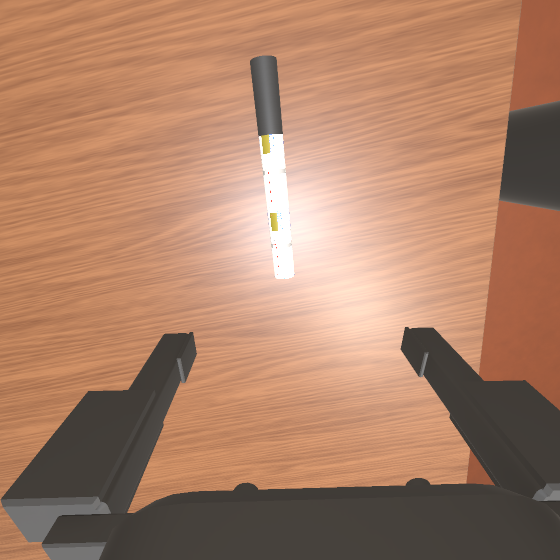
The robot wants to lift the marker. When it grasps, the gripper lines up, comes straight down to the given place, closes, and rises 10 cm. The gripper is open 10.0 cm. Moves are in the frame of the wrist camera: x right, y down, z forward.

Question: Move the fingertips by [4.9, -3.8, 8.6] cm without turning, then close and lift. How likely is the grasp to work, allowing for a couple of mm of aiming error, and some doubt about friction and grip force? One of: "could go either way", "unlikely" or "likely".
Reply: unlikely
